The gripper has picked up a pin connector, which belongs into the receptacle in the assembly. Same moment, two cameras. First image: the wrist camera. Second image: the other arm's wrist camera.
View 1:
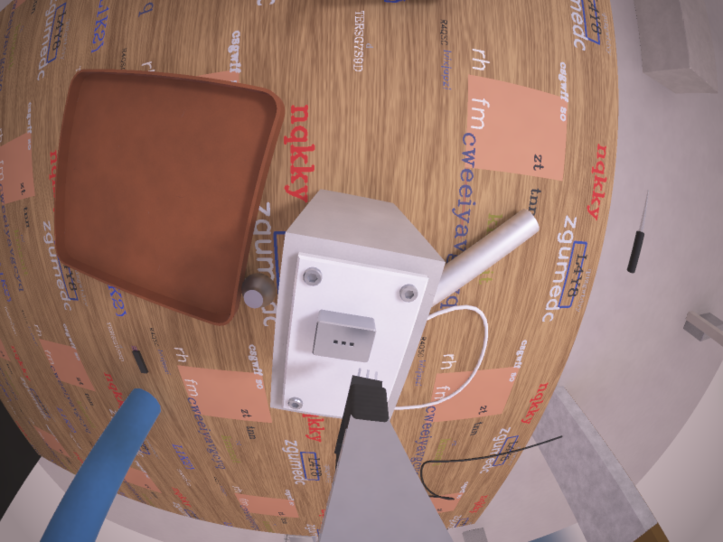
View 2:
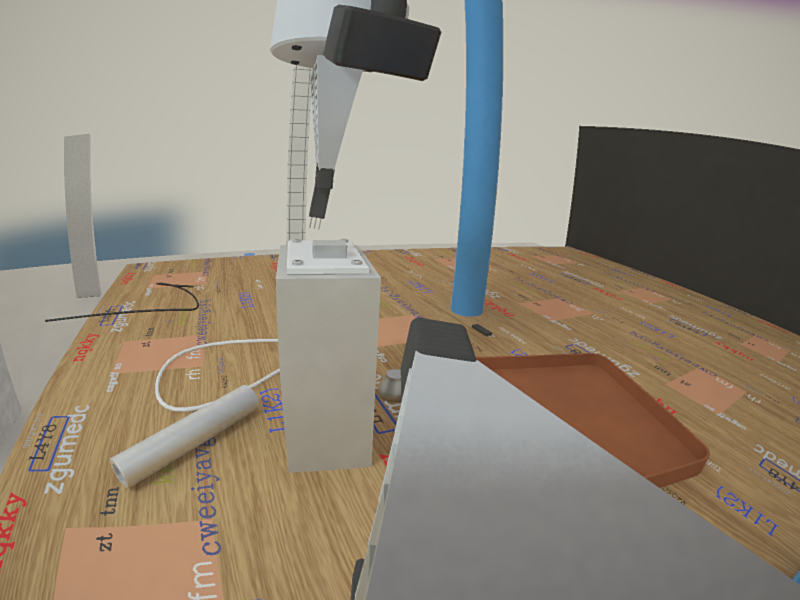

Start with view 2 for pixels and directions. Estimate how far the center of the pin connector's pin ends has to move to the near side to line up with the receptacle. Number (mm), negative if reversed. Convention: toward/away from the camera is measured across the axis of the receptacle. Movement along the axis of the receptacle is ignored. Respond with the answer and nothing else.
3.4

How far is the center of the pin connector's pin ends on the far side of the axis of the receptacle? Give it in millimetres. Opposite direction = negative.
3.4

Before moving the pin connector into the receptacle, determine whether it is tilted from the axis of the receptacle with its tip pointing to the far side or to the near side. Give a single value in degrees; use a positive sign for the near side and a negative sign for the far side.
-5.4

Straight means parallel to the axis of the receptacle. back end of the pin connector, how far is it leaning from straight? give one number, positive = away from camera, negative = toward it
-5.4°

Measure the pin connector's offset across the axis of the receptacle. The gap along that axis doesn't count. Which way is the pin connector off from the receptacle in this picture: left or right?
left

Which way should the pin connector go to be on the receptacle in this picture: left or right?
right

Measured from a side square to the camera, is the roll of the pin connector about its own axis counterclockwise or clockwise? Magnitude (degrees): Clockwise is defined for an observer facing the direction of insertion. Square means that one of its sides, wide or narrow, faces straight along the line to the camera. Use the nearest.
Hard to tell from this view: somewhere between 23.0° clockwise and 21.0° counterclockwise. I'd look again from closer, or from another side.

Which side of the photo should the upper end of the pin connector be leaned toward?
The left.

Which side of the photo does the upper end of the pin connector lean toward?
The right.
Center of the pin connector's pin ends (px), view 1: (368, 370)
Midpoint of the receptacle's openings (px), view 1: (343, 343)
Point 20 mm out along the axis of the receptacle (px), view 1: (342, 386)
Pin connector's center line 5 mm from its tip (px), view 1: (366, 379)
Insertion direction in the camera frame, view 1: [-0.04, -0.36, 0.93]
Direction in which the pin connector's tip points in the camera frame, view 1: [0.10, -0.23, 0.97]
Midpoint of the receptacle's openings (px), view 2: (329, 242)
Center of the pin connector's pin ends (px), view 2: (314, 228)
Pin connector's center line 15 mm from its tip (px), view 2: (319, 202)
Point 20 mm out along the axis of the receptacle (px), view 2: (330, 205)
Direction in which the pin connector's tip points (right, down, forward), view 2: [-0.25, 0.90, 0.36]
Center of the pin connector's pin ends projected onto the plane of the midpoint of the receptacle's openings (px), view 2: (314, 240)
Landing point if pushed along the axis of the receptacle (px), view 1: (366, 357)

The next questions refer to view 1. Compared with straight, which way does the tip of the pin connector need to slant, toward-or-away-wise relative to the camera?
Toward the camera

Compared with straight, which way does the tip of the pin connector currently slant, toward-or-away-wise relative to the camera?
Away from the camera
